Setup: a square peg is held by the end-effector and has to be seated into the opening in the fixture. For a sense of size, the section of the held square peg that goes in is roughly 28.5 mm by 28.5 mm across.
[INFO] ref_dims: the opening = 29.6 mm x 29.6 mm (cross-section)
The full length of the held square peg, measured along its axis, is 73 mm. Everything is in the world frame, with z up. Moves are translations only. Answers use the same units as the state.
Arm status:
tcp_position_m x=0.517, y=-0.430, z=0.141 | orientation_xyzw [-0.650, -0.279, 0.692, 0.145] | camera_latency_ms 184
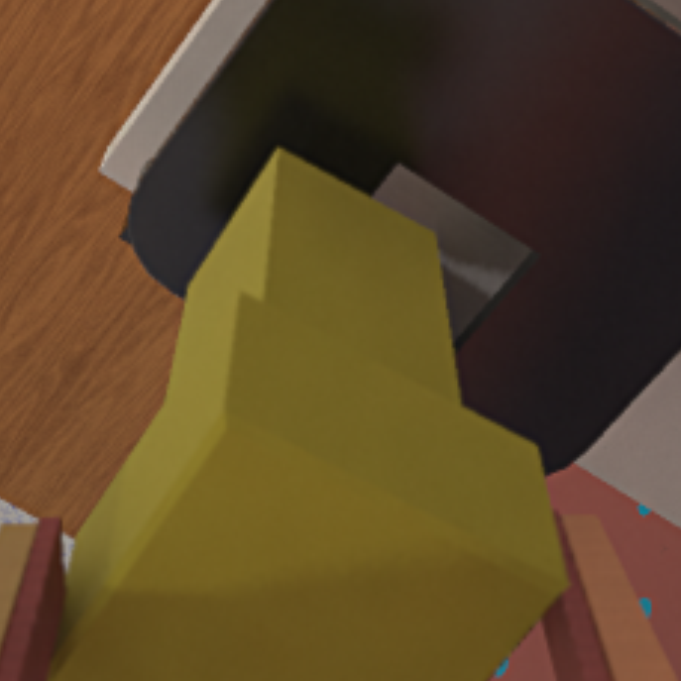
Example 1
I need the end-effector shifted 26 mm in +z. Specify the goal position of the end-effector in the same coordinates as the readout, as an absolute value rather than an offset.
x=0.517, y=-0.430, z=0.167
